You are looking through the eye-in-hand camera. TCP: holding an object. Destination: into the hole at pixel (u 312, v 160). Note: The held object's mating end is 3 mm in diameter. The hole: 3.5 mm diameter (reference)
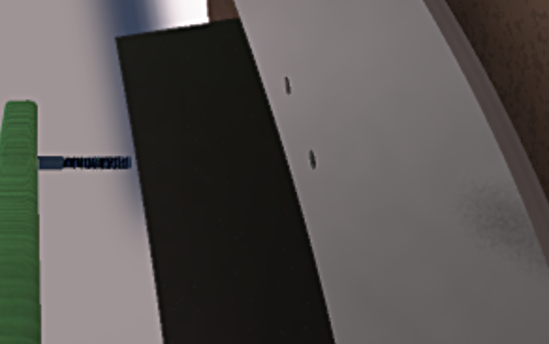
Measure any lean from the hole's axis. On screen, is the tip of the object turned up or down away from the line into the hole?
down

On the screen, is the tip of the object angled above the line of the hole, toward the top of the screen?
No

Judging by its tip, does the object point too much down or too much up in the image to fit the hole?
down

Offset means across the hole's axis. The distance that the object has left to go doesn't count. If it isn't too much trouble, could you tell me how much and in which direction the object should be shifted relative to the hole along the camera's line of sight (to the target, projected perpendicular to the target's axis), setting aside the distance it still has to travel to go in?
6.6 mm toward the camera

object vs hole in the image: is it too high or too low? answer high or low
high

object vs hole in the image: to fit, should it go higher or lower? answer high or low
low

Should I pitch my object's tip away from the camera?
No.
